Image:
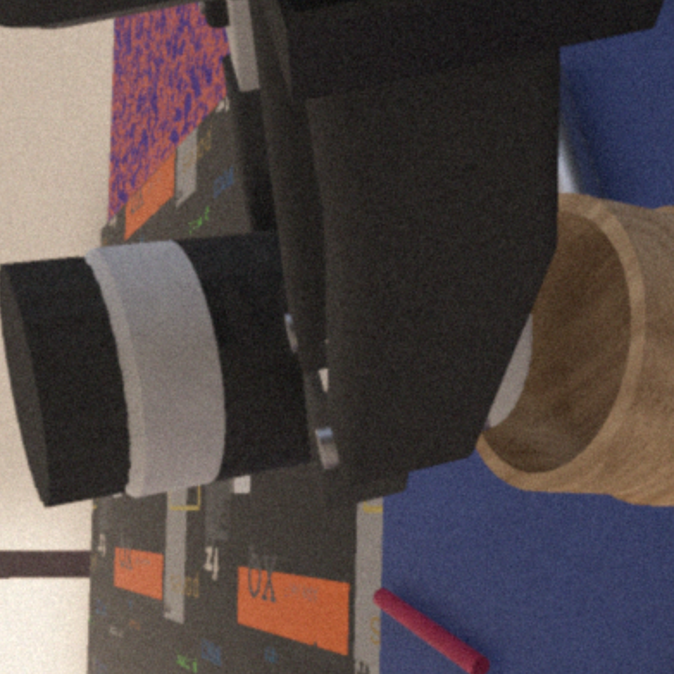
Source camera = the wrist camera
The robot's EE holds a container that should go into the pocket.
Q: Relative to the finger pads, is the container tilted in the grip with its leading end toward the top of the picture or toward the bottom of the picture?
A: Up
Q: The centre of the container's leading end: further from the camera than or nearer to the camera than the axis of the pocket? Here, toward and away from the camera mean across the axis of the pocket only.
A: Further
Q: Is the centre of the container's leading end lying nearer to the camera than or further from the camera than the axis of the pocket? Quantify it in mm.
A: 6.6 mm further
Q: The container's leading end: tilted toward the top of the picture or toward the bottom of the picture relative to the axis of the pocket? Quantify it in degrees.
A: 13.3° up
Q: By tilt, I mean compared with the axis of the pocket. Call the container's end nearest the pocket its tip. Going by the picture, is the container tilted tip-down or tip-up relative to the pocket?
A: tip-up
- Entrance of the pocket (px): (539, 343)
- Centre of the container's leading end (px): (476, 321)
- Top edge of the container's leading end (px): (470, 222)
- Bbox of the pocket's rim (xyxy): [466, 211, 631, 473]
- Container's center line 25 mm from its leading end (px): (356, 338)
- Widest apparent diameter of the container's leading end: 194 px
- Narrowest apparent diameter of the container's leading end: 101 px
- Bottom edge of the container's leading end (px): (481, 415)
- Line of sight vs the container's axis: 58.6°
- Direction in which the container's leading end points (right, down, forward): [0.90, -0.18, 0.39]
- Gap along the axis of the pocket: 10.4 mm
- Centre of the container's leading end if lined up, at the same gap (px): (493, 338)
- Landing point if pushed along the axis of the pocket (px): (520, 327)
